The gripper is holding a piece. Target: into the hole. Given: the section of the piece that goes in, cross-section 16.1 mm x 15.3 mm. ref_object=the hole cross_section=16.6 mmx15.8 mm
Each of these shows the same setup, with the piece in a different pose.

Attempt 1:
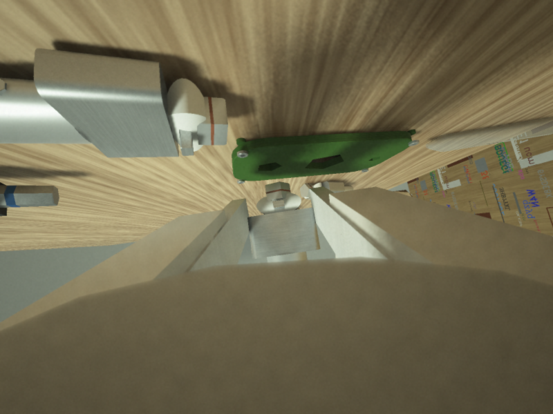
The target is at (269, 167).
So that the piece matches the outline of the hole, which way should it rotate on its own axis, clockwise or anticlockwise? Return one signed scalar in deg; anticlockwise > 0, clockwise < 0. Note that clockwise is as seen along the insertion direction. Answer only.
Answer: -13.2
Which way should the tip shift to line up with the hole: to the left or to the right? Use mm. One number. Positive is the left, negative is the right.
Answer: 3

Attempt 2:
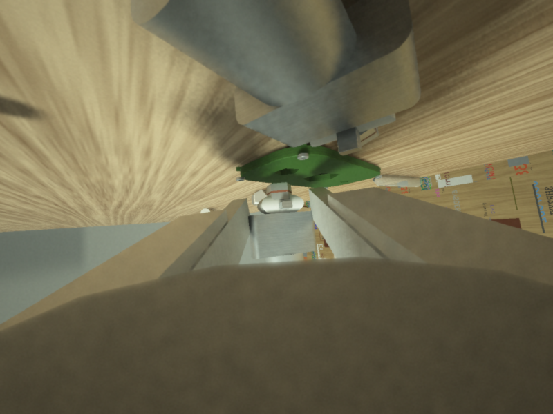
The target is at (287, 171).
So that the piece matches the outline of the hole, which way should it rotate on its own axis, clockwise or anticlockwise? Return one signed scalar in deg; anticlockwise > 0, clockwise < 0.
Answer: -27.1
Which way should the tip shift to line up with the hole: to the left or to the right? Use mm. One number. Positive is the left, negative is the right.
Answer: -6

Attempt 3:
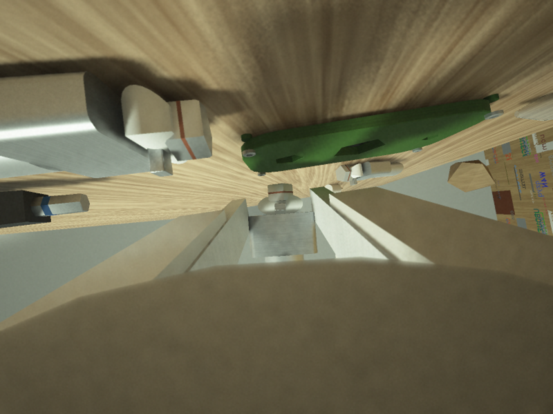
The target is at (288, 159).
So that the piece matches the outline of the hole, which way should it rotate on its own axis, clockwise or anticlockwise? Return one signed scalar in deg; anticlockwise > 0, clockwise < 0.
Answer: 0.0
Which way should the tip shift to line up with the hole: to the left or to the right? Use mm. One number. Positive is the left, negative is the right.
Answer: -8

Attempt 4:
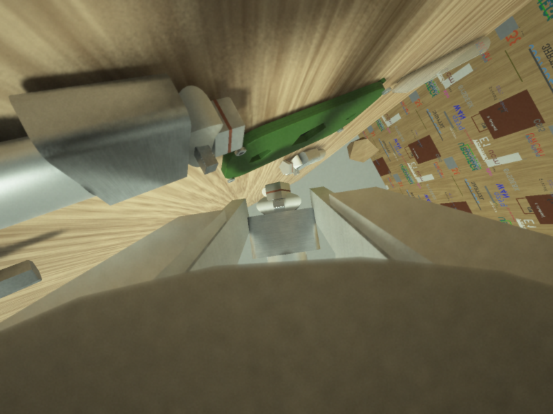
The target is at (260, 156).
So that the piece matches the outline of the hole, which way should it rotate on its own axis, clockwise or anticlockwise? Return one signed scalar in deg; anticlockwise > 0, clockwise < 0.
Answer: -19.2
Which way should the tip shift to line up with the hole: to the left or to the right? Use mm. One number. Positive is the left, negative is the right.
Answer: 0

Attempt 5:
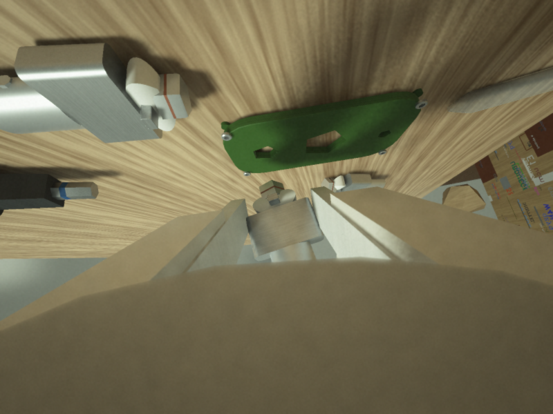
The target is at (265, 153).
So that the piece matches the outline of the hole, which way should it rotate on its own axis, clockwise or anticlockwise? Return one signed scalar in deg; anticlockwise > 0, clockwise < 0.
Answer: -2.6
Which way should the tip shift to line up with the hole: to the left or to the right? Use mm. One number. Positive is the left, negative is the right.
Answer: 0

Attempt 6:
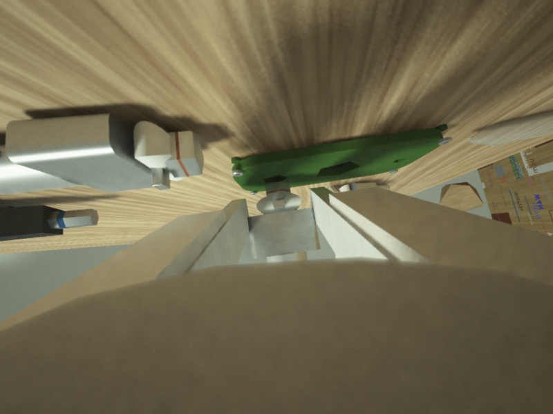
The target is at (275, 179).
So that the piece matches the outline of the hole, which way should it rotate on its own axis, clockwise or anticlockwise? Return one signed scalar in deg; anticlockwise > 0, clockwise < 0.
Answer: 0.0
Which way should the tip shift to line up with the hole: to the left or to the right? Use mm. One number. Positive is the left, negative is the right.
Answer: 0

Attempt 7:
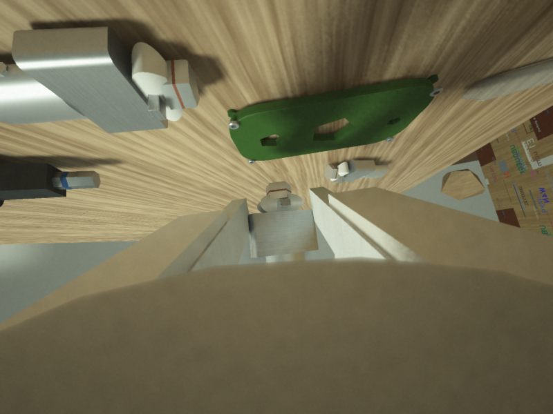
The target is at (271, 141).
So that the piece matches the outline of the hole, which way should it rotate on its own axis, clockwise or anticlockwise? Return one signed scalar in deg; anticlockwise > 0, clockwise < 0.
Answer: 17.8
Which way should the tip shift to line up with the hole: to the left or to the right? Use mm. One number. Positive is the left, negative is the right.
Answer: 0

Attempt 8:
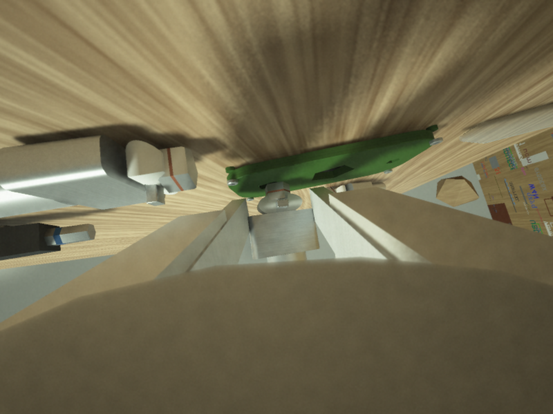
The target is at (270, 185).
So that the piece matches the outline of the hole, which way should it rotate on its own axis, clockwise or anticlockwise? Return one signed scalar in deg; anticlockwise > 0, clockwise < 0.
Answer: 12.5
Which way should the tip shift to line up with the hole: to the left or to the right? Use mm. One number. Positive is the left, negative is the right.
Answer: 3
